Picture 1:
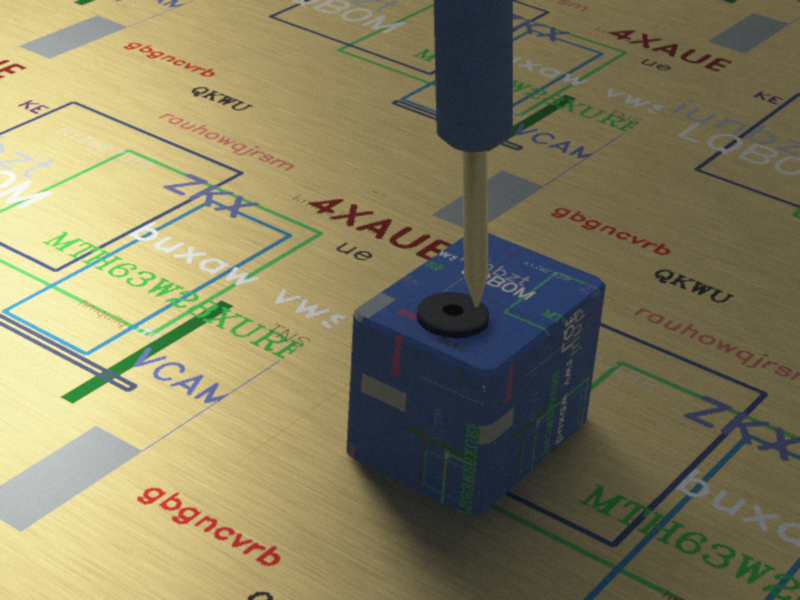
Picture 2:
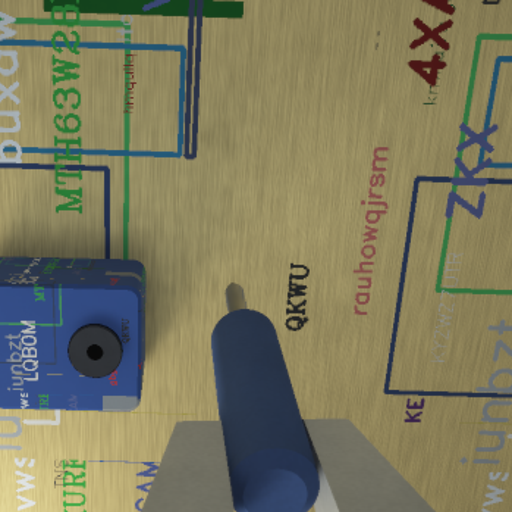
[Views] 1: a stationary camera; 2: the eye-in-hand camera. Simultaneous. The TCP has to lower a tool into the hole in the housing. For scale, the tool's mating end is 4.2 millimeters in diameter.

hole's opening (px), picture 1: (453, 310)
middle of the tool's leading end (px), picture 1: (476, 306)
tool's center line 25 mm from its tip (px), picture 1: (475, 177)
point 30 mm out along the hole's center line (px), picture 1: (464, 182)
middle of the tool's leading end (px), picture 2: (232, 283)
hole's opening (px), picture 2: (94, 352)
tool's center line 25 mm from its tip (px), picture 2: (240, 324)
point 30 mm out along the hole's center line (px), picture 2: (83, 389)
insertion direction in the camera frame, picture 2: [0.00, -0.41, 0.91]
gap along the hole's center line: 28 mm
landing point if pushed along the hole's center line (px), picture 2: (225, 259)
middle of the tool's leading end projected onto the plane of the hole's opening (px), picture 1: (463, 435)
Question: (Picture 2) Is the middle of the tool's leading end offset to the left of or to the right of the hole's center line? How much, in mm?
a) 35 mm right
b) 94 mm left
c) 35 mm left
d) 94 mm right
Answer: a
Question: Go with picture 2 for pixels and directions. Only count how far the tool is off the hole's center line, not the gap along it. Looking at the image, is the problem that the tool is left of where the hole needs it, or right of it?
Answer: It's right of it.
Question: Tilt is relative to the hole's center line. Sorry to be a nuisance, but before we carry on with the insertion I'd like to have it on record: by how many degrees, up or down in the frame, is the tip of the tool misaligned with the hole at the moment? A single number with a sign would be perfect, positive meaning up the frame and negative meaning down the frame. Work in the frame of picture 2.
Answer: +6°
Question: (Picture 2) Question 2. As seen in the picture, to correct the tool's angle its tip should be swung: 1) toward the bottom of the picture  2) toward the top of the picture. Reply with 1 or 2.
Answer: 1
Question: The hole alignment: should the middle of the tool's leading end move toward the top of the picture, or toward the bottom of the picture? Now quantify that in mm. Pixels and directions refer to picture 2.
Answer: 25 mm down
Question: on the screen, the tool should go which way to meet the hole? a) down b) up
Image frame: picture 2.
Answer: a
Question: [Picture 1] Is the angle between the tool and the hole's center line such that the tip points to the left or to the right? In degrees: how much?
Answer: 5° right
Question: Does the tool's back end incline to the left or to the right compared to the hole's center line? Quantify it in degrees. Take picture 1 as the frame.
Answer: 5° left
